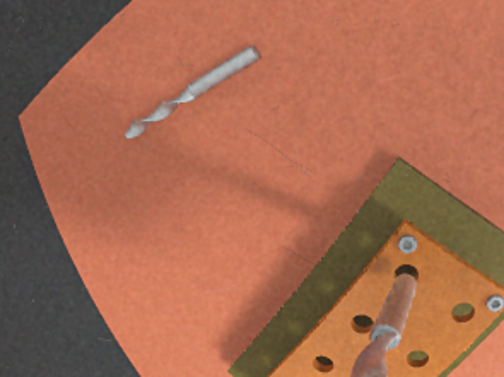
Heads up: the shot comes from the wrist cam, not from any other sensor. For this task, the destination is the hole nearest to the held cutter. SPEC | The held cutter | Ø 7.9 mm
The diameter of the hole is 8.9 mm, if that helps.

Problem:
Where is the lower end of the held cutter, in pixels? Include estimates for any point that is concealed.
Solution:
(405, 283)

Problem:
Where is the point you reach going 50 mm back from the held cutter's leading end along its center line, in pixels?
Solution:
(372, 365)

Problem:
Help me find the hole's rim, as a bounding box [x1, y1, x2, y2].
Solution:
[393, 264, 418, 286]

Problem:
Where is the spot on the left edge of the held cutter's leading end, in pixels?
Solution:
(396, 282)

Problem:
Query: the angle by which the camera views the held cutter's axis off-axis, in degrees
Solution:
24.3°

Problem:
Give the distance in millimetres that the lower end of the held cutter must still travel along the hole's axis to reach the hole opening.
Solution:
9 mm

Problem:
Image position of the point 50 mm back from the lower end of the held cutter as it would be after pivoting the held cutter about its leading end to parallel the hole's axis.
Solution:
(398, 371)

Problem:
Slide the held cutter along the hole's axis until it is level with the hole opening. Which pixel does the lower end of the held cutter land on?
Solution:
(406, 273)

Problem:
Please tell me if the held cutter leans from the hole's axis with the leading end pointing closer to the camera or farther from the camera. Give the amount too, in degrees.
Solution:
farther, 1.1°

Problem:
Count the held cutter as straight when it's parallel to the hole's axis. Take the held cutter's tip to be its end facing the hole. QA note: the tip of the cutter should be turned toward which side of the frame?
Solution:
Left
